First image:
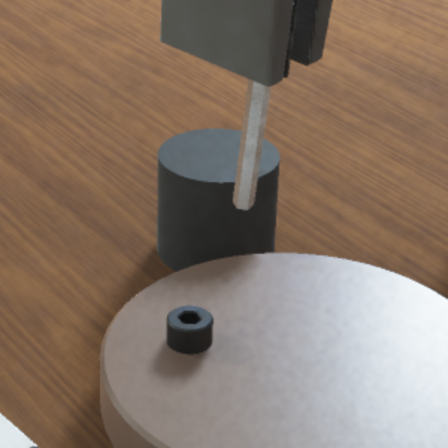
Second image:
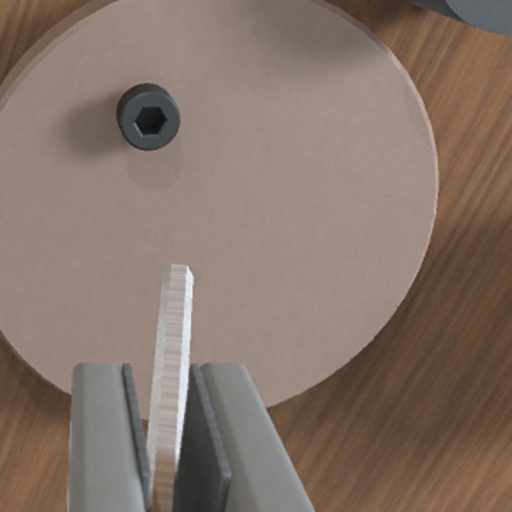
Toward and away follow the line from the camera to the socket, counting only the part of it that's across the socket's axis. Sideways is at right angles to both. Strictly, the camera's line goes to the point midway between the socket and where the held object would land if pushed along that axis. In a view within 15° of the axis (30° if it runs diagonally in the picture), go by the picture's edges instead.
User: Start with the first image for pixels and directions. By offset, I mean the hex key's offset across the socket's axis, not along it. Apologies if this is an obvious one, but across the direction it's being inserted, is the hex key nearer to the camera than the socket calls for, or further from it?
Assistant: nearer
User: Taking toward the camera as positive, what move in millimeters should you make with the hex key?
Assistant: -7 mm
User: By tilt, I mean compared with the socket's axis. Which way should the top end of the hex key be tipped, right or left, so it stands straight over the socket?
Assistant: It should be tipped left.
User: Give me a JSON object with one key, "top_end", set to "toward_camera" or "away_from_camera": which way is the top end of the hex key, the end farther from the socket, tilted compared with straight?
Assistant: {"top_end": "toward_camera"}
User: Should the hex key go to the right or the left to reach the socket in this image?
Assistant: The left
